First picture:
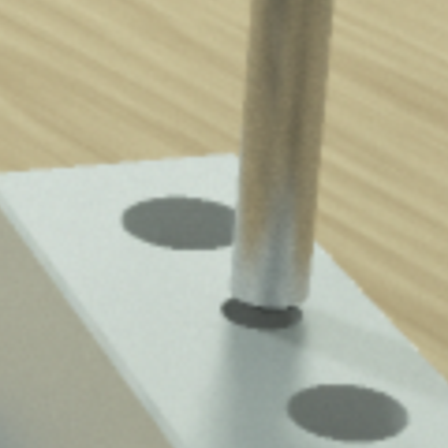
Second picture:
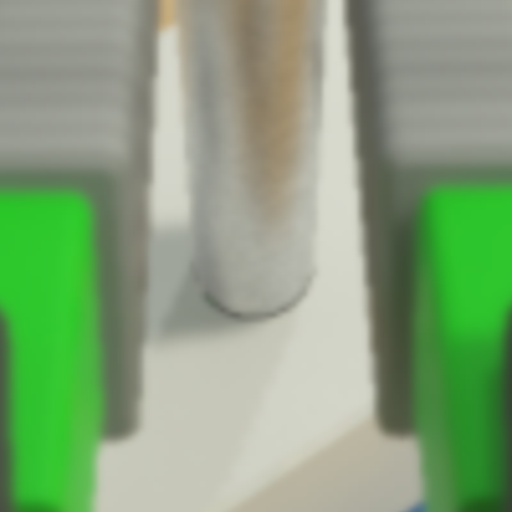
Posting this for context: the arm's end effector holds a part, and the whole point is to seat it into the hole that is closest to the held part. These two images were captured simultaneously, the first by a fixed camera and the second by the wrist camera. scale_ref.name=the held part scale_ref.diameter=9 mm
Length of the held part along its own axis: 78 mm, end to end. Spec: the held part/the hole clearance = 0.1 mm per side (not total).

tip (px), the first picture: (268, 297)
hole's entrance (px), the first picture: (261, 311)
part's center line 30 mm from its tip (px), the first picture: (288, 50)
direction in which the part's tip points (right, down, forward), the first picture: [-0.05, 0.94, 0.35]
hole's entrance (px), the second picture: (253, 260)
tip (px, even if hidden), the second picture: (253, 260)
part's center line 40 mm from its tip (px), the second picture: (251, 21)
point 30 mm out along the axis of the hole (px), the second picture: (251, 94)
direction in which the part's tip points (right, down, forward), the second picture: [0.02, 0.53, 0.85]
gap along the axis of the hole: 1.8 mm
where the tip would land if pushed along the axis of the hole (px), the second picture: (254, 269)
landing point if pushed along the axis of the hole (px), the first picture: (267, 312)
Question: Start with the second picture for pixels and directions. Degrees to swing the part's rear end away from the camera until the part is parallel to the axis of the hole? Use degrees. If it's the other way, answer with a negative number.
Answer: 0
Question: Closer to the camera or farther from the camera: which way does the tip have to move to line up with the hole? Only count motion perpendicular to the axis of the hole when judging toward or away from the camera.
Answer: farther
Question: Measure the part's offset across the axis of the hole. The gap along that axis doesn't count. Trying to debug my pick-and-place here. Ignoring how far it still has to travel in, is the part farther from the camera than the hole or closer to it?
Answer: Closer
